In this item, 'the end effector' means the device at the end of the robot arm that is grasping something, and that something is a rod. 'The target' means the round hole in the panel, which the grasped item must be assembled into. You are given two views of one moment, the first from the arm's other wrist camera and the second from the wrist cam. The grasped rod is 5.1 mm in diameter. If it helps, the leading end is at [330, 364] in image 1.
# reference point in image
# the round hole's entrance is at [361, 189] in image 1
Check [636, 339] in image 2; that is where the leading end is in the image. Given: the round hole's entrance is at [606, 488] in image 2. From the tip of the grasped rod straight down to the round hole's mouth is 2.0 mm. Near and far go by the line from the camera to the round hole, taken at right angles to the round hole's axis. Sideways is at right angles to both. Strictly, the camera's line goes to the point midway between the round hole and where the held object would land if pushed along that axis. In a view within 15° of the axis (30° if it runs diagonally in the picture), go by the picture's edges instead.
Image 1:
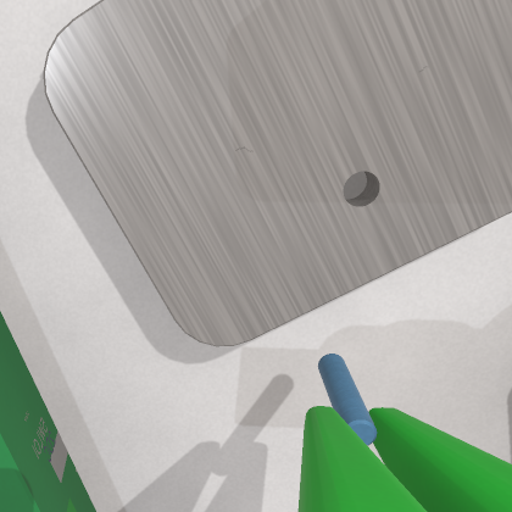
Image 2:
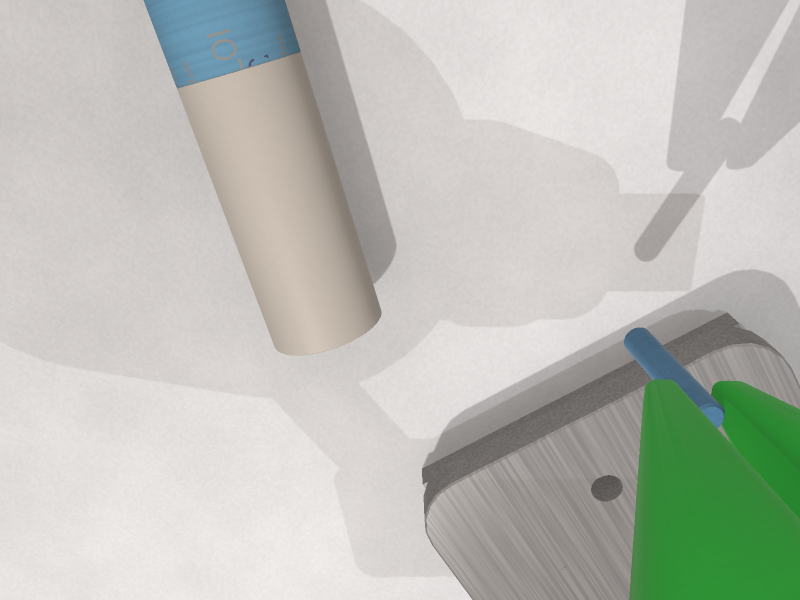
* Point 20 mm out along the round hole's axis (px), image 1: [400, 210]
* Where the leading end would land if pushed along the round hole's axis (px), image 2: [633, 334]
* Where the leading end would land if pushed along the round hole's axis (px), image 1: [328, 360]
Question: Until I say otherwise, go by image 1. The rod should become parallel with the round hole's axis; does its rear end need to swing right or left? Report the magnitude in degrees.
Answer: Right, 5°
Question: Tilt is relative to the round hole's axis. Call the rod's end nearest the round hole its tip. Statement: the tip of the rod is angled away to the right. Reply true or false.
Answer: true
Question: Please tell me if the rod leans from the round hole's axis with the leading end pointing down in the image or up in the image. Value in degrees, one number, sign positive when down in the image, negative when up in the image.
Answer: 0
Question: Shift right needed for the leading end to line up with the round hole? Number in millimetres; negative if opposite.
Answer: 1.5
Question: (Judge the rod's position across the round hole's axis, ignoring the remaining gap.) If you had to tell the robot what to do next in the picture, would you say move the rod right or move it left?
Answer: I'd say move it right.
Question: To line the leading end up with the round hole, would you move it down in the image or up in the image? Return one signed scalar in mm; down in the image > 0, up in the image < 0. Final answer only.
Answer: -34.2
